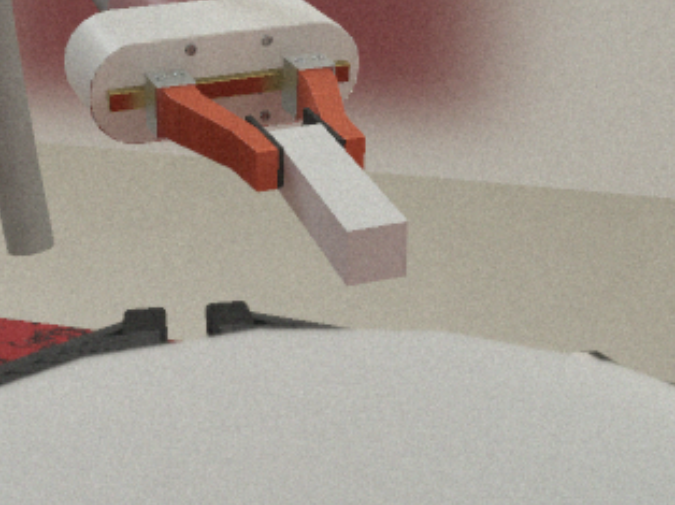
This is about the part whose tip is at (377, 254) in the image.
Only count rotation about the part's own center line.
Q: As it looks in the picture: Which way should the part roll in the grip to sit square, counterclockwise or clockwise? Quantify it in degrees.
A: 3° clockwise
